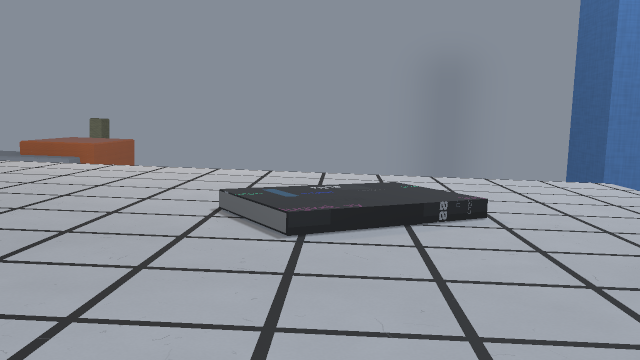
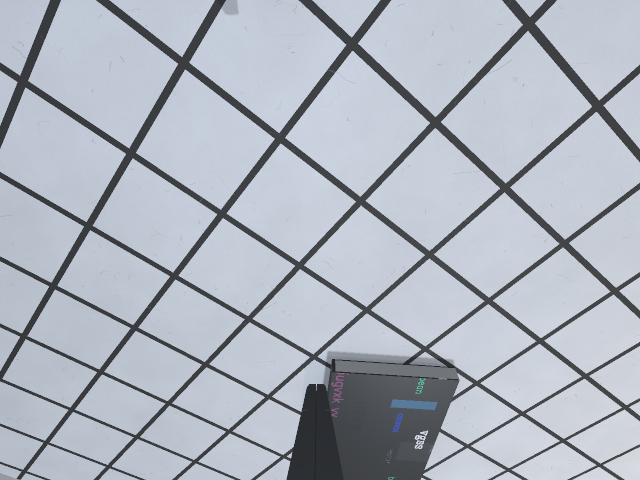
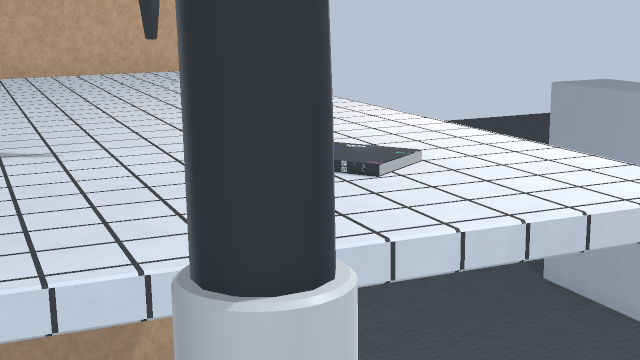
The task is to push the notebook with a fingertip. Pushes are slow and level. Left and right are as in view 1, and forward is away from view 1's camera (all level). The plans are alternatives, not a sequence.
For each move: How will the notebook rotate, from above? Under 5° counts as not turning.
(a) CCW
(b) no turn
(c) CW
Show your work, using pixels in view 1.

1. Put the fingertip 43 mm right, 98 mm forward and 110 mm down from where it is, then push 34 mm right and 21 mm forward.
Center of mass: (352, 203)
Path: (211, 212) to (281, 208)
The line of the push goes through the center of mass.
That leaves almost no lever to turn it.
Answer: b

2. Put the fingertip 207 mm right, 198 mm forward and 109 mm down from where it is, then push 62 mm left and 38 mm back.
Center of mass: (352, 203)
Path: (481, 194) to (398, 199)
Looking along the push, its line passes 1 mm left of the center of mass.
That leaves almost no lever to turn it.
Answer: b

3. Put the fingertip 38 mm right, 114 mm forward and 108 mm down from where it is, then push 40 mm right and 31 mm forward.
Center of mass: (352, 203)
Path: (208, 203) to (287, 198)
Looking along the push, its line passes 25 mm left of the center of mass.
Pushing on the left turns it clockwise.
Answer: c

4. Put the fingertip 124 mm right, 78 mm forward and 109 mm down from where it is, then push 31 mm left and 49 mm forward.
Center of mass: (352, 203)
Path: (376, 224) to (312, 205)
Looking along the push, its line passes 28 mm left of the center of mass.
Pushing on the left turns it clockwise.
Answer: c

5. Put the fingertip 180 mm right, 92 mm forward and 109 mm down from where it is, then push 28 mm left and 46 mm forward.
Center of mass: (352, 203)
Path: (487, 222) to (415, 205)
Looking along the push, its line passes 27 mm right of the center of mass.
Pushing on the right turns it counterclockwise.
Answer: a
